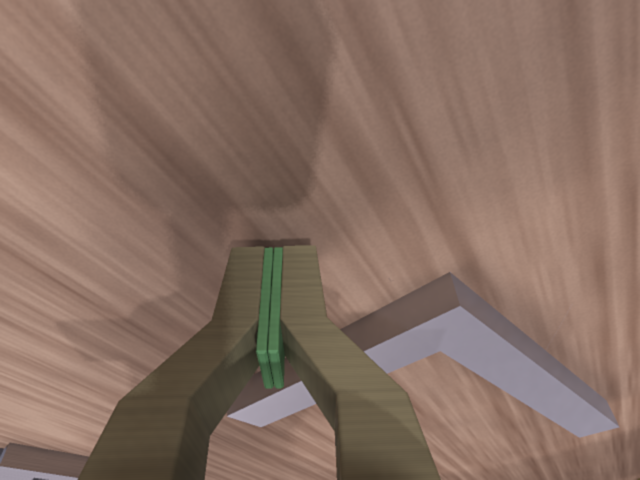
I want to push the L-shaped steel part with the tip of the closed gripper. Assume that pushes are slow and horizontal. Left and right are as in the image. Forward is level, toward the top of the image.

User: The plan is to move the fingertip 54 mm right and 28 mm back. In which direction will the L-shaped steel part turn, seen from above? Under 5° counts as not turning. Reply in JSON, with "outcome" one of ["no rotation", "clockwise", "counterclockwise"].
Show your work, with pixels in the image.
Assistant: The push goes from (276, 268) to (455, 322).
In the image, it goes mostly right.
The center of mass is at (449, 372).
The push's line passes above the center of mass.
Pushing right, above the center of mass, turns it clockwise.
Answer: {"outcome": "clockwise"}
